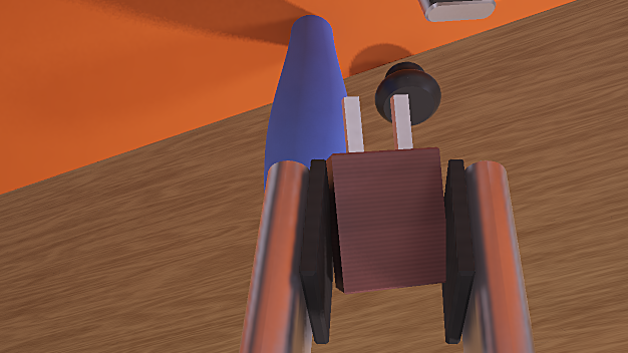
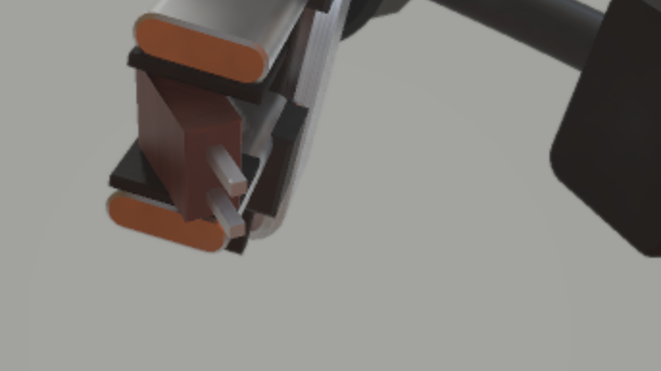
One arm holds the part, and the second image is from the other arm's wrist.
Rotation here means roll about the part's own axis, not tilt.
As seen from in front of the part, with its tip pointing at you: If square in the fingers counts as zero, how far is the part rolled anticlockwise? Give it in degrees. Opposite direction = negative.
13
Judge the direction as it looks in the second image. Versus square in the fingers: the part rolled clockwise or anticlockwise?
Anticlockwise
